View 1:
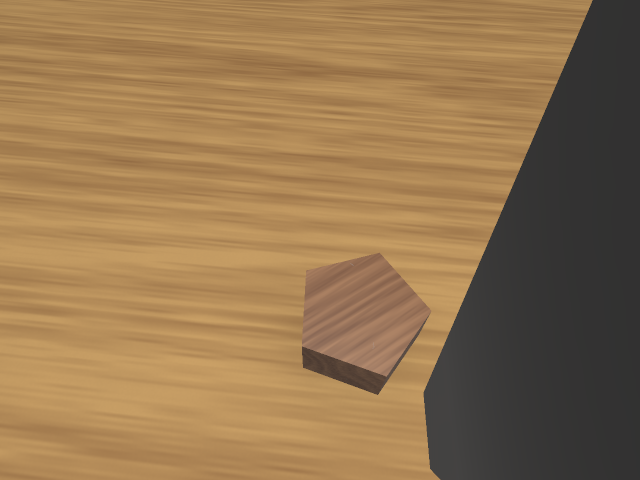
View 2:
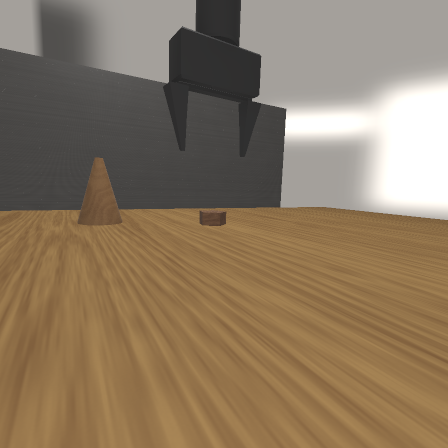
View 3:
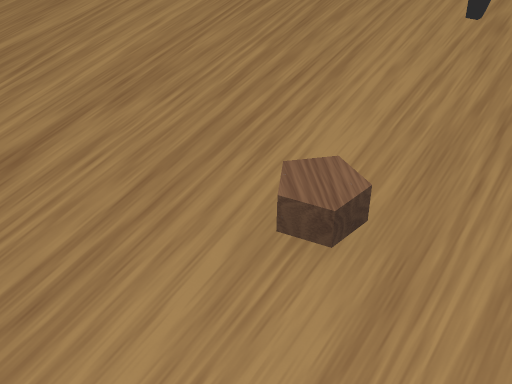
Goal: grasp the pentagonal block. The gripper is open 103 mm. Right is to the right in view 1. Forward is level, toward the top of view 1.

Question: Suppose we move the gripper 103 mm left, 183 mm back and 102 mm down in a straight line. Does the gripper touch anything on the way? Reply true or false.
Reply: true
